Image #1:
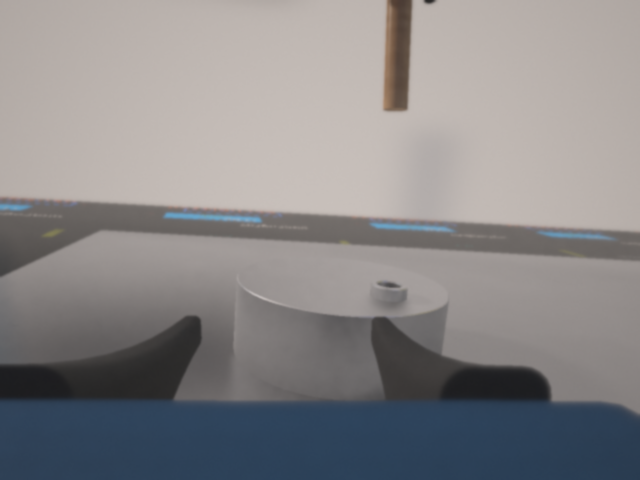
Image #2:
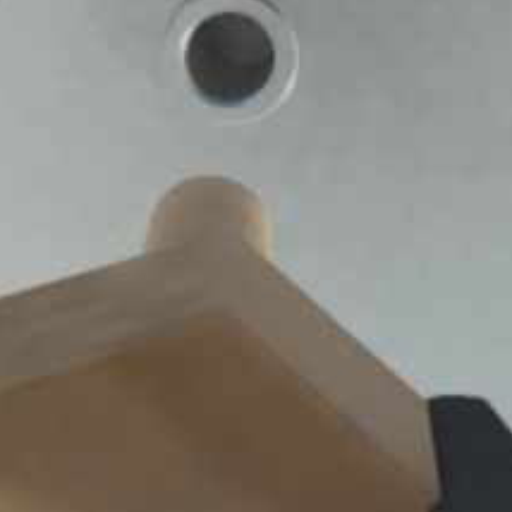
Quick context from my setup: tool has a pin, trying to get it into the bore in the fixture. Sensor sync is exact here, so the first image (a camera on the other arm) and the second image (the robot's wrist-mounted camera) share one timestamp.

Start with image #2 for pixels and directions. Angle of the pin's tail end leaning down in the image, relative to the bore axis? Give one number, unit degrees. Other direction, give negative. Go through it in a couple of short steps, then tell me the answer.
Leading end at [209, 235]
30 mm back along its center line: [183, 415]
If it were straight, that would be at [156, 377]
The difference has a component of 38.1 px down in the image
At about 20.37 px/mm, that's 38.1 / 20.37 = 1.9 mm
Its tail end leans asin(1.9 / 30) = 4° that way, so its leading end points up in the image
Final answer: +4

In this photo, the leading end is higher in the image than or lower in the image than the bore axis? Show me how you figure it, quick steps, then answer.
Leading end at [209, 235], bore at [229, 57]
Gap along the axis ≈ 54.5 mm
Pushed straight in, it lands at [262, 92]
Its miss has a component of 34.9 px down in the image
Scale that way ≈ 11.49 px/mm
Offset = 34.9 / 11.49 = 3.0 mm
Final answer: Lower

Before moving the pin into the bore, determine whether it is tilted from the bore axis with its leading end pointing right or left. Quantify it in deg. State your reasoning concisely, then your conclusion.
Leading end at [209, 235]
30 mm back along its center line: [183, 415]
If it were straight, that would be at [156, 377]
The difference has a component of 25.9 px right
At about 20.97 px/mm, that's 25.9 / 20.97 = 1.2 mm
Its tail end leans asin(1.2 / 30) = 2° that way, so its leading end points left
Final answer: 2° left
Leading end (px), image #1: [395, 109]
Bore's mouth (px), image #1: [389, 284]
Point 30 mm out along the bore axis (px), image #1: [399, 191]
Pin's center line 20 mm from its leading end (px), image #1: [398, 41]
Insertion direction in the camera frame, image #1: [-0.08, 0.98, 0.17]
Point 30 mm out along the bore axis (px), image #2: [198, 117]
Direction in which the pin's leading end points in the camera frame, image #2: [-0.02, -0.19, 0.98]
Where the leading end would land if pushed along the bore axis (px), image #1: [377, 281]
